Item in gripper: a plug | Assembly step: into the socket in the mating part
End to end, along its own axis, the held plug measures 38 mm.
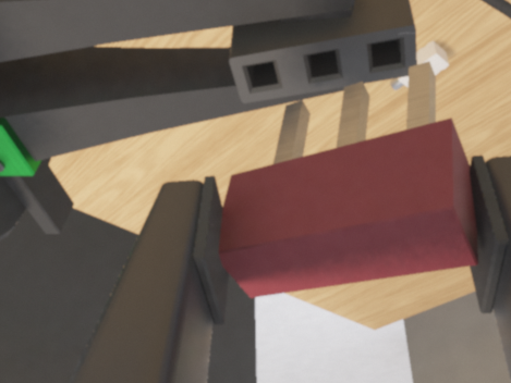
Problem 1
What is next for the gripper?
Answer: Swing the plug's rear end 8° right, pivoting on its leading end. Roll it 16° clockwise, as seen from its rear end. Shift the plug 5.8 mm left. Then guide it straight in.
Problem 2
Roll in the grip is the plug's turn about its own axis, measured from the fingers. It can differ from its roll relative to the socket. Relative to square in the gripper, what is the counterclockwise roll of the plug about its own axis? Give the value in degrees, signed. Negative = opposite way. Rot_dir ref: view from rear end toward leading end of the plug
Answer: 21
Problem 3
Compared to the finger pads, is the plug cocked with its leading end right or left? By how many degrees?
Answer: 8° right
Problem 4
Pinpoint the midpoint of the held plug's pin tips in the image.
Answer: (357, 91)
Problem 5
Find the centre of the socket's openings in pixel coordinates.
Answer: (323, 66)
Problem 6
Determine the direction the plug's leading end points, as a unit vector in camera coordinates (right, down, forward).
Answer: [0.18, -0.79, 0.59]
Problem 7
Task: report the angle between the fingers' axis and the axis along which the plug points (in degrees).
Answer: 9
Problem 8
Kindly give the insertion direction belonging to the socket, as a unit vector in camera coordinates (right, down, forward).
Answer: [0.04, -0.78, 0.62]
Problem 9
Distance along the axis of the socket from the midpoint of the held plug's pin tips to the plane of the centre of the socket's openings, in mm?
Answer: 9.1 mm
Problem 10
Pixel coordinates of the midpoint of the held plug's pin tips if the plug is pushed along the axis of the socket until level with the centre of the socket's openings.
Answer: (353, 61)
